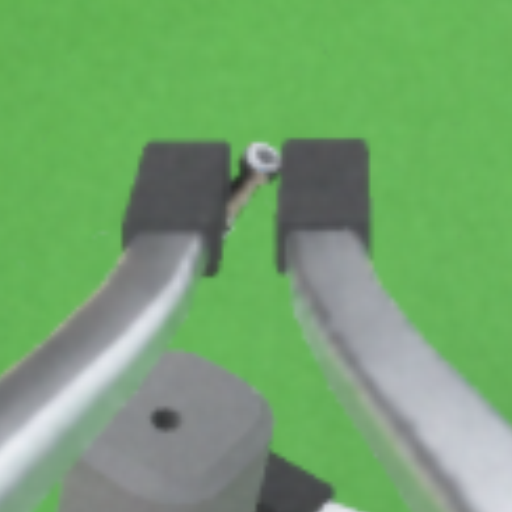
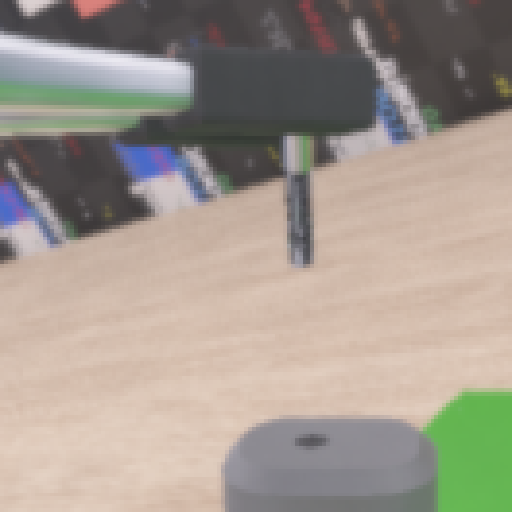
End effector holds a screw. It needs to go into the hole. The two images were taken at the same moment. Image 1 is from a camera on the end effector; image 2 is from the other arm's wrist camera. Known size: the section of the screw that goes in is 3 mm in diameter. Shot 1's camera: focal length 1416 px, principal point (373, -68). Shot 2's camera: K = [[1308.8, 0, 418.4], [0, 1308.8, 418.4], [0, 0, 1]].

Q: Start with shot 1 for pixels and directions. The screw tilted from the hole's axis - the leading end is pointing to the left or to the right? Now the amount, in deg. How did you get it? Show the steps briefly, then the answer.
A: Leading end at (179, 281)
20 mm back along its center line: (255, 171)
If it were straight, that would be at (205, 140)
The difference has a component of 54.4 px to the right
At about 8.8 px/mm, that's 54.4 / 8.8 = 6.2 mm
Its back end leans asin(6.2 / 20) = 18° that way, so its leading end points to the left
So: 18 degrees left
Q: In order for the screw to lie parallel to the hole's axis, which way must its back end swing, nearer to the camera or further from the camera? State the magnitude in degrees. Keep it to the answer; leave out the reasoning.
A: 8 degrees further
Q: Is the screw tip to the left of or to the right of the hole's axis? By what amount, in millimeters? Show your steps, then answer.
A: Leading end at (179, 281), hole at (165, 419)
Gap along the axis ≈ 21.1 mm
Pushed straight in, it lands at (154, 417)
Its miss has a component of 11.7 px to the left
Scale that way ≈ 7.99 px/mm
Offset = 11.7 / 7.99 = 1.5 mm
So: 1.5 mm left
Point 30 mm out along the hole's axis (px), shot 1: (202, 223)
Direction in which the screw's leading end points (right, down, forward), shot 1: [-0.49, 0.74, 0.46]
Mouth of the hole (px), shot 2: (311, 441)
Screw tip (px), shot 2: (301, 261)
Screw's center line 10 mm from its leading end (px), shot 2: (298, 183)
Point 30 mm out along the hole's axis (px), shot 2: (304, 185)
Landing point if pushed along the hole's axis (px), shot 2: (306, 437)
